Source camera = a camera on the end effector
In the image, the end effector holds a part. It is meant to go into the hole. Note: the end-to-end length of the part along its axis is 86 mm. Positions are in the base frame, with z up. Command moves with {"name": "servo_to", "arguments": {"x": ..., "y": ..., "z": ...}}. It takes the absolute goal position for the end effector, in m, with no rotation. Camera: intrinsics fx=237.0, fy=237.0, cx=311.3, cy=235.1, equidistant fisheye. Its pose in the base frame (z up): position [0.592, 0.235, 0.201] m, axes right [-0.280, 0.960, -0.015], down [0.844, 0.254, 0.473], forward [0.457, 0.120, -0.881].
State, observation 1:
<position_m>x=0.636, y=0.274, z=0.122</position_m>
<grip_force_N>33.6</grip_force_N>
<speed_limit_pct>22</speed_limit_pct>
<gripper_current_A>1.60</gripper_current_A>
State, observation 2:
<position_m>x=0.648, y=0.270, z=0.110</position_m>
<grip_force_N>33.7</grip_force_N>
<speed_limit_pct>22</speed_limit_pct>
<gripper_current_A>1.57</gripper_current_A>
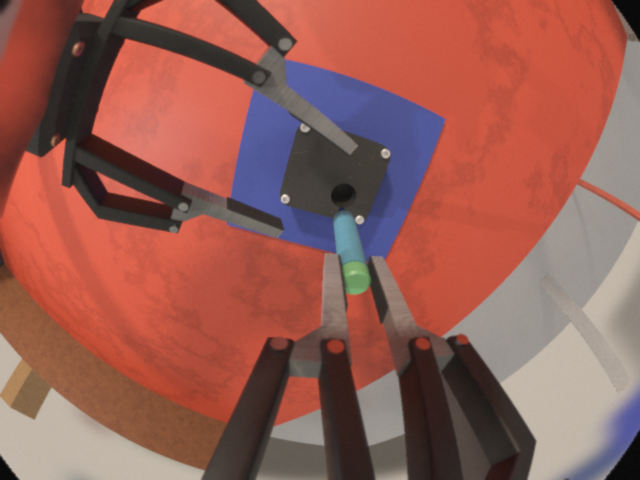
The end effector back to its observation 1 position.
{"name": "servo_to", "arguments": {"x": 0.636, "y": 0.274, "z": 0.122}}

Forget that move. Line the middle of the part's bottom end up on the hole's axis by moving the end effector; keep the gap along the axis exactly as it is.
{"name": "servo_to", "arguments": {"x": 0.641, "y": 0.271, "z": 0.110}}
